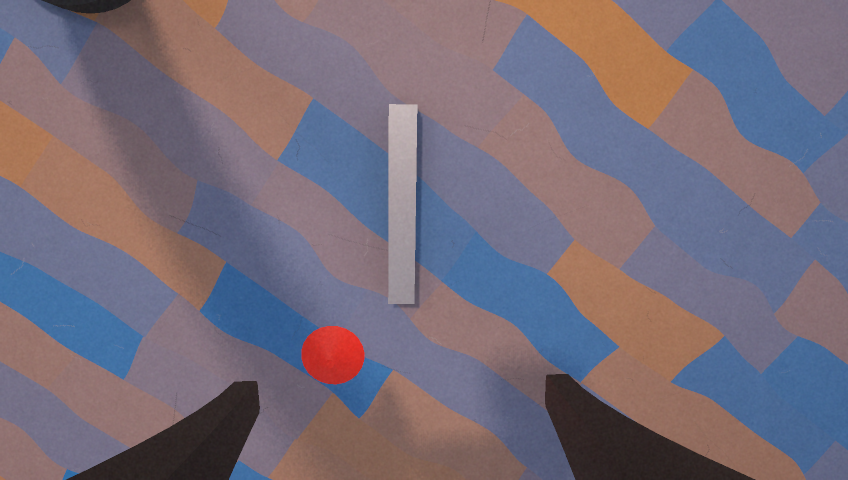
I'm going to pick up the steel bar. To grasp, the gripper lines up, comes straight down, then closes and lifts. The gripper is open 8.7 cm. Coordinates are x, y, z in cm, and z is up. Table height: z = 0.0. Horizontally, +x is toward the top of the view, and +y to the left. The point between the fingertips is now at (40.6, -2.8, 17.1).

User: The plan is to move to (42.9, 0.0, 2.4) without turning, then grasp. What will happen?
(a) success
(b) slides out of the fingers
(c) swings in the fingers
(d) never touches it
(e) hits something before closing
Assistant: d

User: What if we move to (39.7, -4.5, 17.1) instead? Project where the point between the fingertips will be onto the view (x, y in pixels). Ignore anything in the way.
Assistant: (458, 418)

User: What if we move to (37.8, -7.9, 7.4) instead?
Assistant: (505, 342)
